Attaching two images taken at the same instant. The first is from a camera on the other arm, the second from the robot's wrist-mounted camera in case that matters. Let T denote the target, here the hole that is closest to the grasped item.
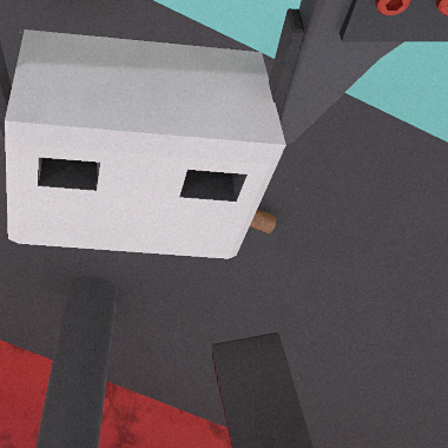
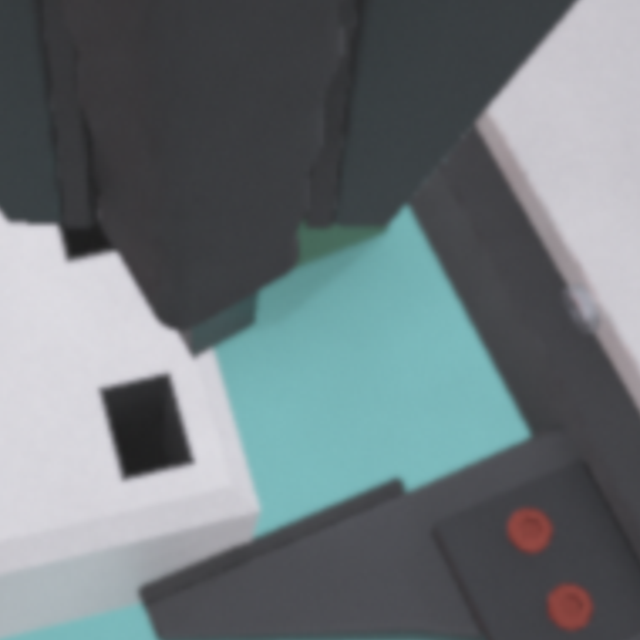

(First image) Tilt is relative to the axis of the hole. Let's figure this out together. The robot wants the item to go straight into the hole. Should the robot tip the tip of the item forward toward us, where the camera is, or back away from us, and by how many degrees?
Back away from us, 8 degrees.

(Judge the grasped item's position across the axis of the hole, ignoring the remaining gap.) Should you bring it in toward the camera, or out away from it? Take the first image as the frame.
Out away from it

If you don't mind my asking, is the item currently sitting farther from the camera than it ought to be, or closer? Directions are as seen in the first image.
closer

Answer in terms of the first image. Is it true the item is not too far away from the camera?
Yes

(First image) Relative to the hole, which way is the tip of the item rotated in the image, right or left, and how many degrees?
Left, 7 degrees

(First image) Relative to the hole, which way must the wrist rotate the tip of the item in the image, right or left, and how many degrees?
Right, 7 degrees

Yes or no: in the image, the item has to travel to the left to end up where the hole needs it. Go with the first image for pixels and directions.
Yes

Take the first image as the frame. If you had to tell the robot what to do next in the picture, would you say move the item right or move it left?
I'd say move it left.

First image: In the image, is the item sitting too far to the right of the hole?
Yes
